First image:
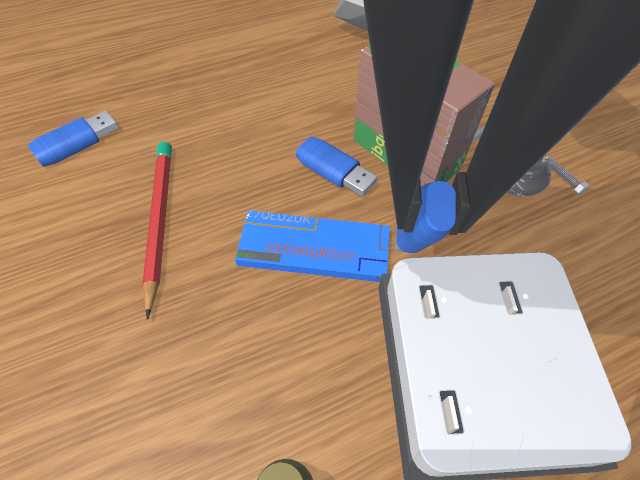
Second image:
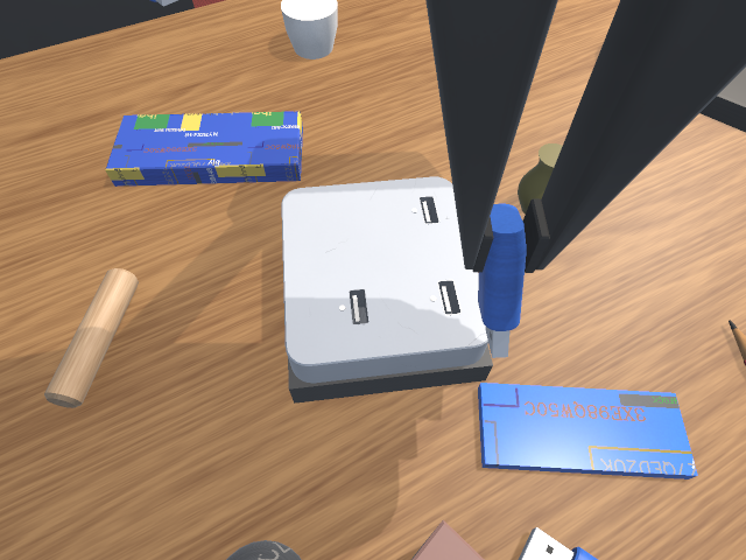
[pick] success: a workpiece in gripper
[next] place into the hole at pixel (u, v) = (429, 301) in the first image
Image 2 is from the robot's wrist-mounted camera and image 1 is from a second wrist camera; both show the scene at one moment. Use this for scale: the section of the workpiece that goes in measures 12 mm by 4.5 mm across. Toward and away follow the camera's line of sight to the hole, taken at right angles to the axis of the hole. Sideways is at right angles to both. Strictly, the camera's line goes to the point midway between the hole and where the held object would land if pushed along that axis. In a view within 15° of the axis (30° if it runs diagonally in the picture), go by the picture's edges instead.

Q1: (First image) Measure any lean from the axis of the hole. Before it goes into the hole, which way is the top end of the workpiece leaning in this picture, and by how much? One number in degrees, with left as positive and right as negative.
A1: -13°
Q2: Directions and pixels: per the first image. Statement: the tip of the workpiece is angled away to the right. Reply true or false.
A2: false
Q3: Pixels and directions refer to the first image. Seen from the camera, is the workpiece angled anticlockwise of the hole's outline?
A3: No
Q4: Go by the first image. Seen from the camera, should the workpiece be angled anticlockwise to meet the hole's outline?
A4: Yes
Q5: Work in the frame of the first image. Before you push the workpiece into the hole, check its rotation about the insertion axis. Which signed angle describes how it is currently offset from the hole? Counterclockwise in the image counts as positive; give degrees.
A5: -7°
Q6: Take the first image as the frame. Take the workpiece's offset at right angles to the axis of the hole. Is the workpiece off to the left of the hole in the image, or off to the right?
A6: It's off to the left.
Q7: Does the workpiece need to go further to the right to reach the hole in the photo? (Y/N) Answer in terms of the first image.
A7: Y
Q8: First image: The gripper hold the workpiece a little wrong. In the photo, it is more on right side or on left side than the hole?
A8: Left side
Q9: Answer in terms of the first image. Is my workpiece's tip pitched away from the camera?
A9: Yes.
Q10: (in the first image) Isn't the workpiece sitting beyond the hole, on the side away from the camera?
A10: Yes
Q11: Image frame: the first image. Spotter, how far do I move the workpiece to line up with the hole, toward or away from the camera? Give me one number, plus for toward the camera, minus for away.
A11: +15.9 mm
